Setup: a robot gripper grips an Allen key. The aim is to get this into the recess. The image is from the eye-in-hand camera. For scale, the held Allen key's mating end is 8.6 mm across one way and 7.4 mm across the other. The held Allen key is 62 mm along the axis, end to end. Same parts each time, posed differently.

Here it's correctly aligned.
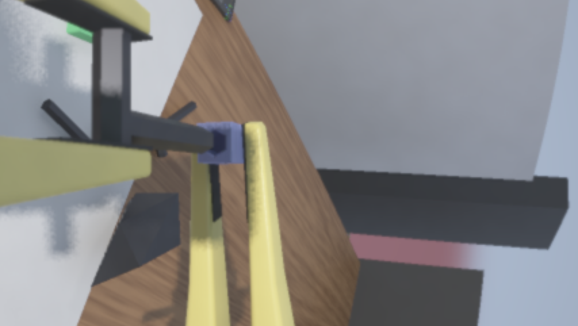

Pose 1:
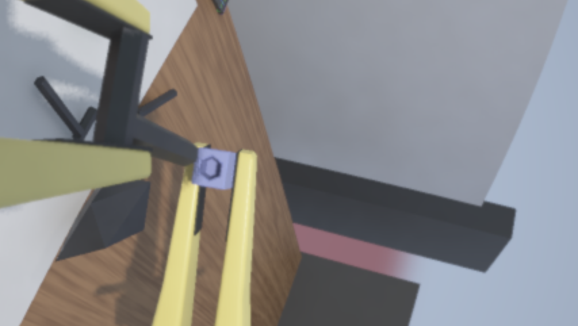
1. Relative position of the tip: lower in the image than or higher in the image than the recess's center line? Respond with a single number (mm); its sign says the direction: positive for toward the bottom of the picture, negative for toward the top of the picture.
-5
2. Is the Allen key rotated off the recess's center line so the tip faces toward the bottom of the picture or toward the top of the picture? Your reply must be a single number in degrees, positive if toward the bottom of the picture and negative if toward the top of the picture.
5
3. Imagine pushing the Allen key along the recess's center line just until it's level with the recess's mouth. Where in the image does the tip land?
(205, 154)
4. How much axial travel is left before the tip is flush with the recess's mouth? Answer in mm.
Unclear from nearly end-on: roughly 11 to 31 mm. A look from the side would help.

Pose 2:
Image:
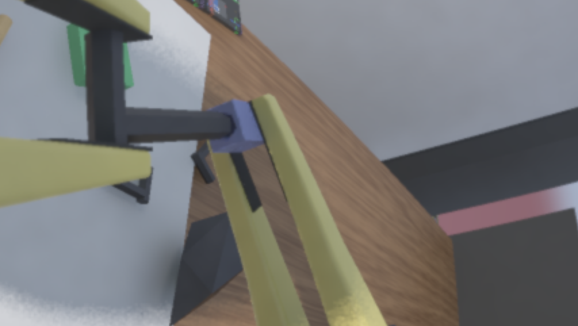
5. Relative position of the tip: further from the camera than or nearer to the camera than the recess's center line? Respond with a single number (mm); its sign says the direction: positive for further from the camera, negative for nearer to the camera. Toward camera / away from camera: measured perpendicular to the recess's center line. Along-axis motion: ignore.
0
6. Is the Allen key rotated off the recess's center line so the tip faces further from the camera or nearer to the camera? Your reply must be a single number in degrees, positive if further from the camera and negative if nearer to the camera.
1
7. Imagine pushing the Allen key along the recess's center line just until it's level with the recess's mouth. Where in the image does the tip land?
(222, 125)
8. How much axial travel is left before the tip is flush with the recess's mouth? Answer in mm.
1 mm

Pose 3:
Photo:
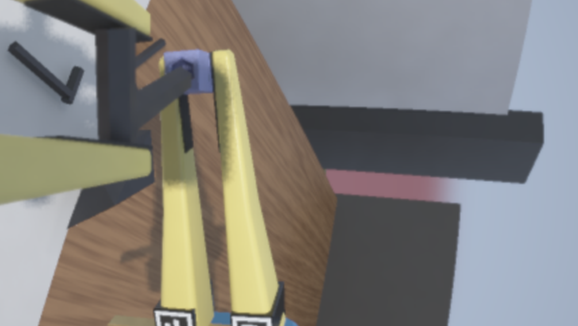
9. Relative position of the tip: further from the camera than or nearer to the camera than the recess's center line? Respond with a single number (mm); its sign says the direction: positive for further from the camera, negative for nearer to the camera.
-2
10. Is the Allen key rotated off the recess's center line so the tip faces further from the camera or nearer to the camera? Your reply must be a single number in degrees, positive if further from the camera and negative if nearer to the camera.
8
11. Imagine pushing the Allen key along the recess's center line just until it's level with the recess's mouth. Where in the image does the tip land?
(187, 80)
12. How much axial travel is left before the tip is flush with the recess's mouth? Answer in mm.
6 mm

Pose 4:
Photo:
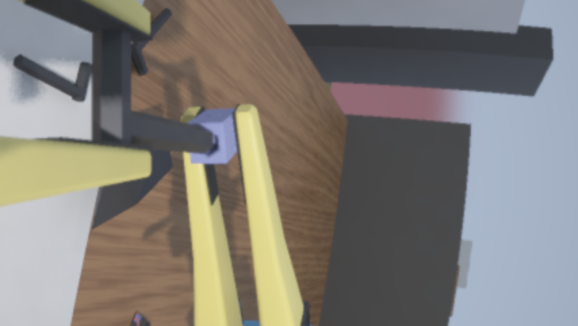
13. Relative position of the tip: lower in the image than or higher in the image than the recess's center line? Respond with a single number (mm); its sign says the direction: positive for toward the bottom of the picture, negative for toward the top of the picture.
-2
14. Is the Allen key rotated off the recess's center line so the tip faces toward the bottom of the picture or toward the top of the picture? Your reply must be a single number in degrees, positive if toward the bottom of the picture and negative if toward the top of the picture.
17
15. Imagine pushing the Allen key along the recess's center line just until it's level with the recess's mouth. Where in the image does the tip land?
(205, 138)
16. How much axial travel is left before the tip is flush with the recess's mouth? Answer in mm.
3 mm

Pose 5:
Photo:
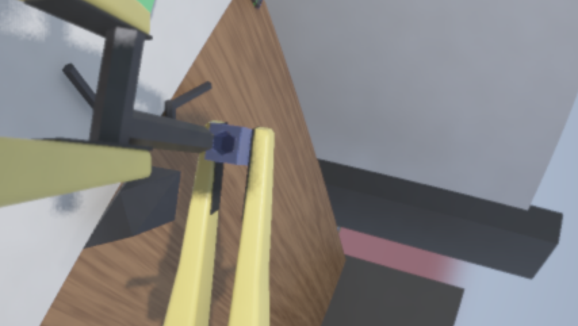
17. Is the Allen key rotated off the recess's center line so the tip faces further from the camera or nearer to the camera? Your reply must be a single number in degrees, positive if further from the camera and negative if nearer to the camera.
0
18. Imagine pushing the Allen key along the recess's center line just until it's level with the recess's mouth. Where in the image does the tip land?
(223, 143)
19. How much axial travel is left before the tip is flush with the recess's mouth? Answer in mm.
21 mm
